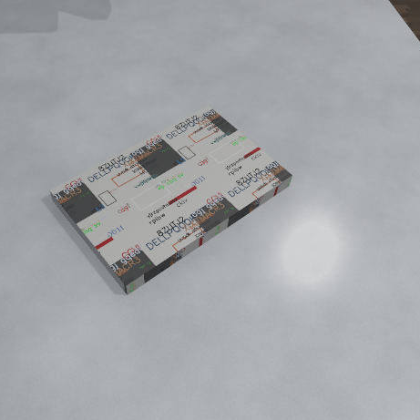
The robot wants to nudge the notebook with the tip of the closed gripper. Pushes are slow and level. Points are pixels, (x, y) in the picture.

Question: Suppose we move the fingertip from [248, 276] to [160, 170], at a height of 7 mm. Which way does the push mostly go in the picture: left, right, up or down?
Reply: up

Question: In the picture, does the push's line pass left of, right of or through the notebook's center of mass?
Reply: Through it

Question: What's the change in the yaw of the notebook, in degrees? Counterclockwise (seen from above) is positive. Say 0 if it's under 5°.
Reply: 0
